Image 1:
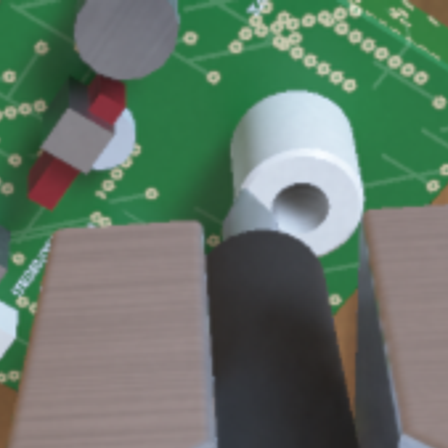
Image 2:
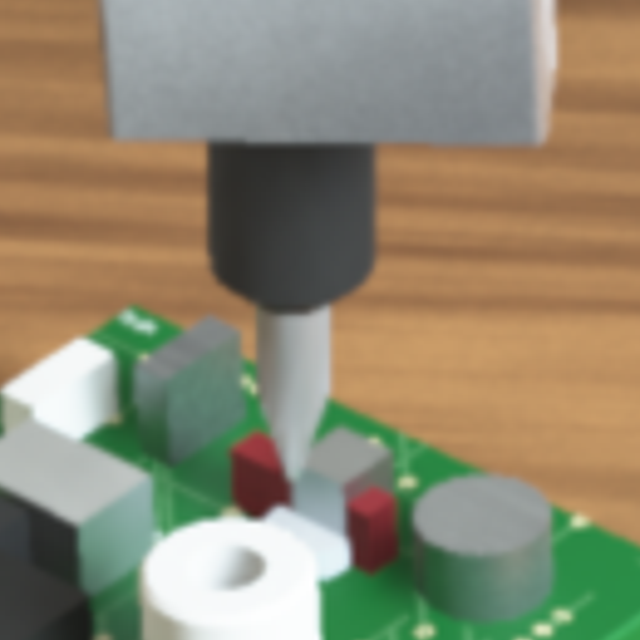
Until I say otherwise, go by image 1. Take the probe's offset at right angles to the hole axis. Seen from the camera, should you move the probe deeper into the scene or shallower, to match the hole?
Deeper

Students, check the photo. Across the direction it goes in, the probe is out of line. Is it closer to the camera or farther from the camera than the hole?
Closer

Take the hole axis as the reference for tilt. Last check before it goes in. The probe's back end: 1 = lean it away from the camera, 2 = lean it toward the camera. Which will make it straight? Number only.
1

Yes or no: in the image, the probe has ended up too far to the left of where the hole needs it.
Yes

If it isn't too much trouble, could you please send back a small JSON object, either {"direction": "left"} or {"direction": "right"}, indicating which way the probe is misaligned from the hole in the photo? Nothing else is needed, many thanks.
{"direction": "left"}

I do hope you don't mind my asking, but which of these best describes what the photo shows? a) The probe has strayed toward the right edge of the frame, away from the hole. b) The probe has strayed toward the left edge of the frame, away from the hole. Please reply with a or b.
b
